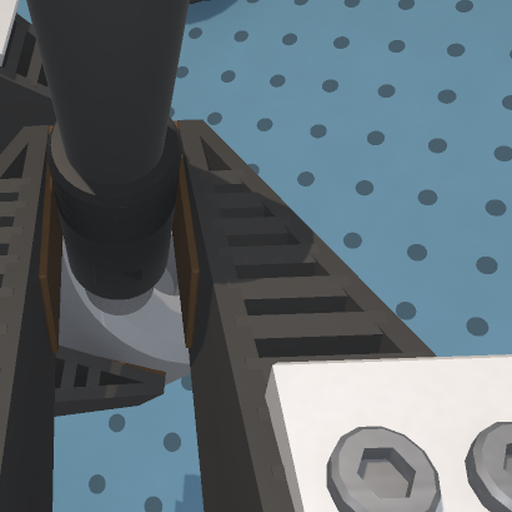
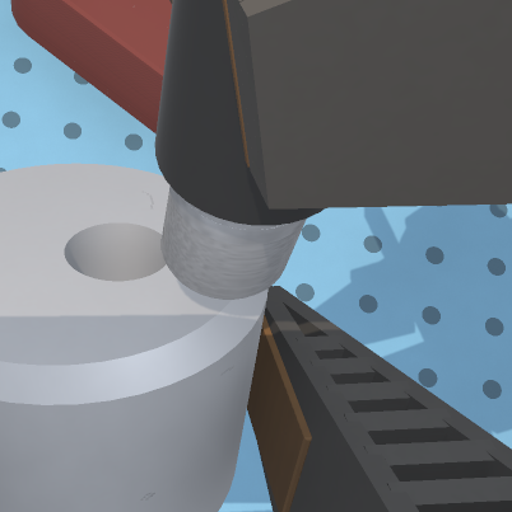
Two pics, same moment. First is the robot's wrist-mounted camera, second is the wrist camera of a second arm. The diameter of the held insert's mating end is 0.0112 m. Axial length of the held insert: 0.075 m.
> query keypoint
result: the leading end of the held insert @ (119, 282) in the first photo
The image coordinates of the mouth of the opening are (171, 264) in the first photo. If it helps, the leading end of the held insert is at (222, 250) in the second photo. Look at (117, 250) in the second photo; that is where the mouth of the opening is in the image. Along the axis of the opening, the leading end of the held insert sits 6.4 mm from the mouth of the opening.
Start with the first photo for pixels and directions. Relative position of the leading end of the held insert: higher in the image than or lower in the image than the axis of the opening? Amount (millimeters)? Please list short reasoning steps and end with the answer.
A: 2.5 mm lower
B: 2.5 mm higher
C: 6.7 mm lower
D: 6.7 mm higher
Tip at (119, 282), opening at (171, 264)
Gap along the axis ≈ 6.4 mm
Pushed straight in, it lands at (106, 294)
Its miss has a component of 37.2 px toward the bottom of the picture
Scale that way ≈ 5.56 px/mm
Offset = 37.2 / 5.56 = 6.7 mm
Answer: C
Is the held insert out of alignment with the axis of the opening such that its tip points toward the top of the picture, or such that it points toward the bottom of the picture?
Down
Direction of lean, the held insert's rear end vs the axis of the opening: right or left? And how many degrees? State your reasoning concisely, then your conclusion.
Tip at (119, 282)
50 mm back along its center line: (112, 91)
If it were straight, that would be at (289, 124)
The difference has a component of 165.1 px left
At about 9.75 px/mm, that's 165.1 / 9.75 = 16.9 mm
Its rear end leans asin(16.9 / 50) = 20° that way, so its tip points right
Answer: Left, 20°
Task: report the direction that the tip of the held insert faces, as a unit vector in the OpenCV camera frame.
[0.03, 0.47, 0.88]
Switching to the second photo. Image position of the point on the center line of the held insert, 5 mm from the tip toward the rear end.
(233, 213)
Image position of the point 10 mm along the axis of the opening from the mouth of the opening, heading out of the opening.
(118, 163)
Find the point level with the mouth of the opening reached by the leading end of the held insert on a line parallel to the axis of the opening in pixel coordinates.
(215, 306)
